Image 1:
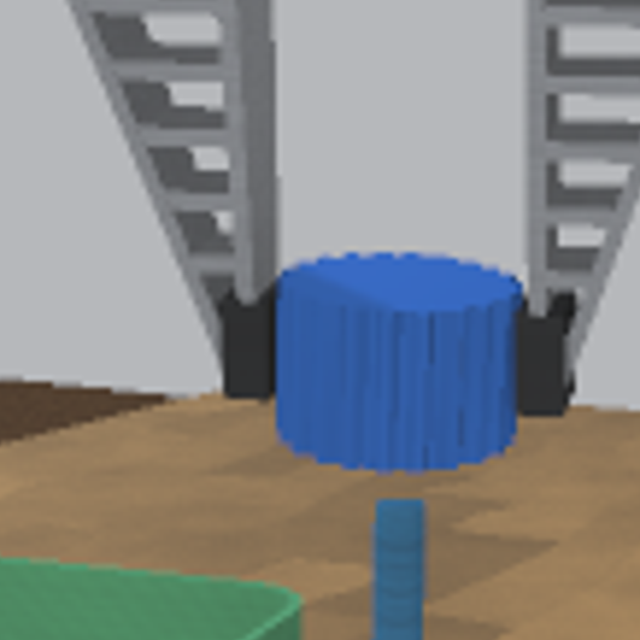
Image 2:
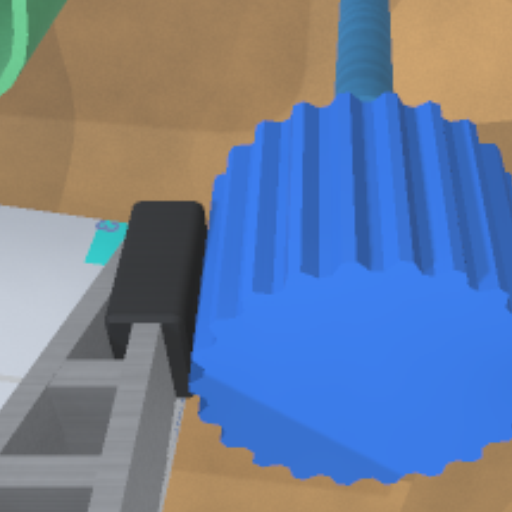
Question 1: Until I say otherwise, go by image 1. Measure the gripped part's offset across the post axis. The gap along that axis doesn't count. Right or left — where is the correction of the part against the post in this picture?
Right
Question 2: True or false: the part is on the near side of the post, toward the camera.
True
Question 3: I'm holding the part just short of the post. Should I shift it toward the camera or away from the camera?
I should shift it away from the camera.
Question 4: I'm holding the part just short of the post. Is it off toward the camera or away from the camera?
It's off toward the camera.
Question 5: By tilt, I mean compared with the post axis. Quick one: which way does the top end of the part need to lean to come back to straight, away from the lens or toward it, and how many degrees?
Away from the lens, 9°
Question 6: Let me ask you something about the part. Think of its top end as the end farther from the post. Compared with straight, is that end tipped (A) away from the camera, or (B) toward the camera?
B
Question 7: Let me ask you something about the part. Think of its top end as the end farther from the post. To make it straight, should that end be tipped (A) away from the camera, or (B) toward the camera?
A
